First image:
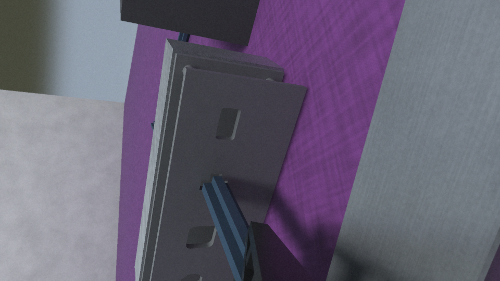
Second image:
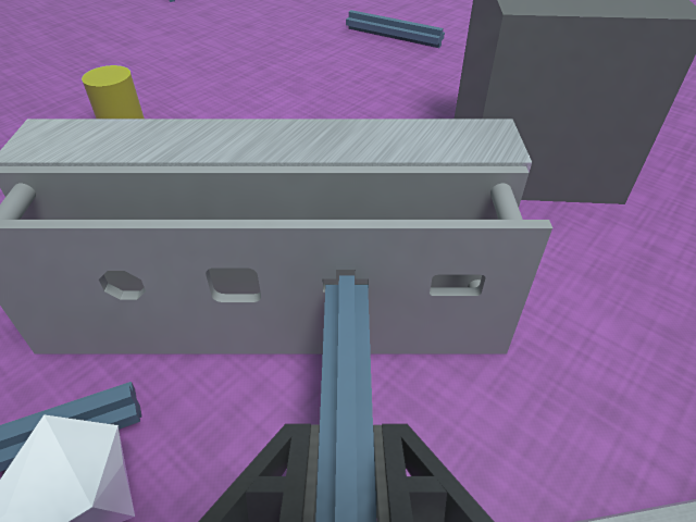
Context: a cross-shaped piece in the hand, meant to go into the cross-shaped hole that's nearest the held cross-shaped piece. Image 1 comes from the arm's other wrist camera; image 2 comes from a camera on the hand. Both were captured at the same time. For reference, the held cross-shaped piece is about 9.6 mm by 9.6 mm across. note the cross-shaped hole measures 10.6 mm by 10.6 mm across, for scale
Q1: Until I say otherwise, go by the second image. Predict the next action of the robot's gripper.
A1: It's lined up and straight, so slide it straight in.
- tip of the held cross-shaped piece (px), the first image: [214, 186]
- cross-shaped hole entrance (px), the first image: [213, 185]
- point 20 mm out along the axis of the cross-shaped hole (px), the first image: [228, 219]
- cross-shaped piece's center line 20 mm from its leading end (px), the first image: [229, 221]
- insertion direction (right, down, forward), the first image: [-0.34, -0.45, 0.82]
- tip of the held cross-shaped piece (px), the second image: [346, 289]
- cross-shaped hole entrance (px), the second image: [345, 285]
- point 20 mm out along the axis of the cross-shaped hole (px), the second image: [345, 358]
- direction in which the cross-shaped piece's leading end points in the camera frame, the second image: [0.00, -0.70, 0.72]
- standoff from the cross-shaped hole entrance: 1 mm
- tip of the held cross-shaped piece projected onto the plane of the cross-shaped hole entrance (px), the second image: [346, 285]
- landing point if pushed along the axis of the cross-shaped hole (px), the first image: [214, 184]
